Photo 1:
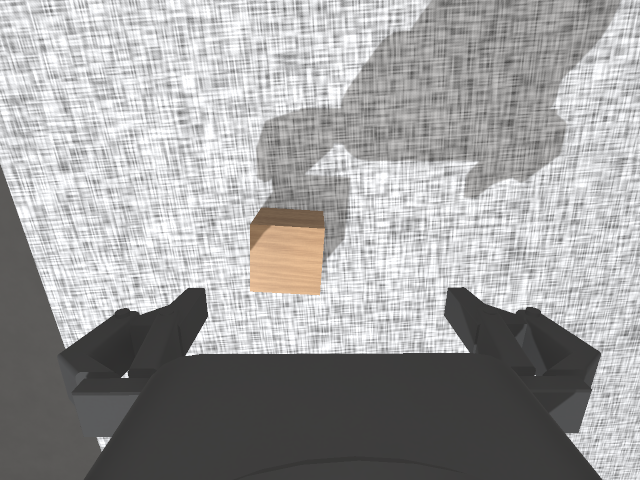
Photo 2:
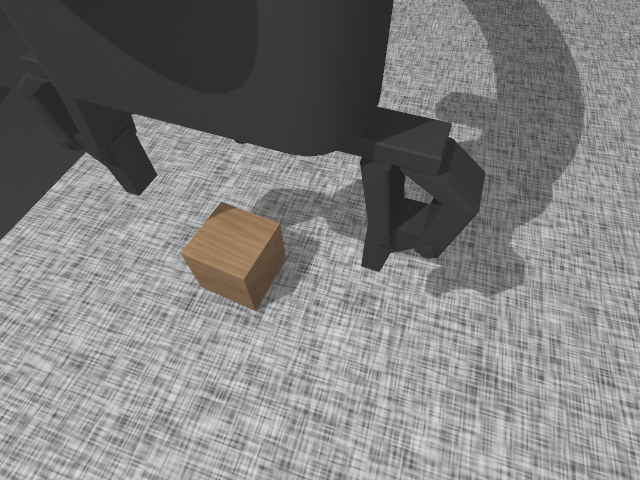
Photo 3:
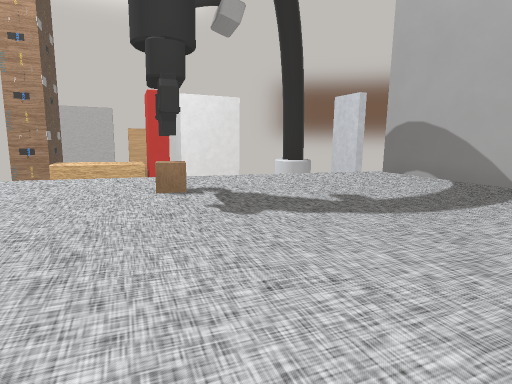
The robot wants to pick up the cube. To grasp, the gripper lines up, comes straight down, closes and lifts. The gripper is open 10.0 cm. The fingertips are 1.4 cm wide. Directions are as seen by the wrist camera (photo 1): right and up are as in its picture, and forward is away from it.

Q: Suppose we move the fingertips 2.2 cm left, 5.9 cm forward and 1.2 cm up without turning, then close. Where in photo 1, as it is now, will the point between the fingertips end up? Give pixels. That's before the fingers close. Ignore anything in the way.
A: (287, 263)

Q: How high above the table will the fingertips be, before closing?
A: 0.9 cm

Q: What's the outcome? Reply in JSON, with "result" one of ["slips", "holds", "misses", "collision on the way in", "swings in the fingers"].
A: {"result": "holds"}
